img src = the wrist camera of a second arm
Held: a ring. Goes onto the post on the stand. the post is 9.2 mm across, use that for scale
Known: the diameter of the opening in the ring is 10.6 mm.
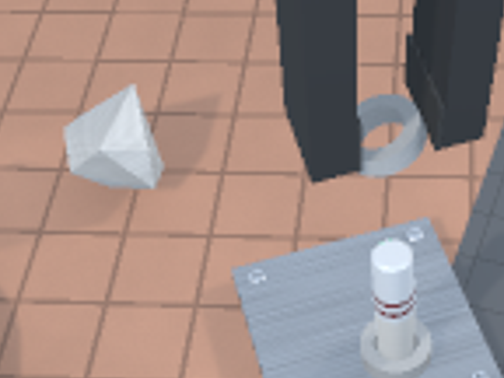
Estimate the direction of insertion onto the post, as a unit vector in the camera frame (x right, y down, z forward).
[0.04, 0.65, 0.76]
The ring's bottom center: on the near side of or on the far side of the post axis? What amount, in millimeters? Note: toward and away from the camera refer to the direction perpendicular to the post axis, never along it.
far side, 4.9 mm
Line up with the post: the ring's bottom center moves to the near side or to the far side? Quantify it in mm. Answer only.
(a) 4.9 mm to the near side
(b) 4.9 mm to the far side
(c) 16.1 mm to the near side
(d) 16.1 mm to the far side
a
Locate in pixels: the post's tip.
[391, 253]
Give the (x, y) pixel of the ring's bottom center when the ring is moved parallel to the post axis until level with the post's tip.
[390, 235]
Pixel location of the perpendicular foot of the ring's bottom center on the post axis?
[388, 161]
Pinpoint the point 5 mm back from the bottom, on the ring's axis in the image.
[378, 127]
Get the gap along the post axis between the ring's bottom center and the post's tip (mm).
28.3 mm
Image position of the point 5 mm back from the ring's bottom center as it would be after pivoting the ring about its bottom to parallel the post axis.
[385, 125]
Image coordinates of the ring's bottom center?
[386, 143]
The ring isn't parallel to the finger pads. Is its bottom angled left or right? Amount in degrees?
Unclear from this view: probably between 12° left and 21° right. I'd look again from closer, or from another side.
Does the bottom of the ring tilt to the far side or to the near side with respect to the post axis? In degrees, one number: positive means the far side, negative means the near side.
+4
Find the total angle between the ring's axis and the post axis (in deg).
16°
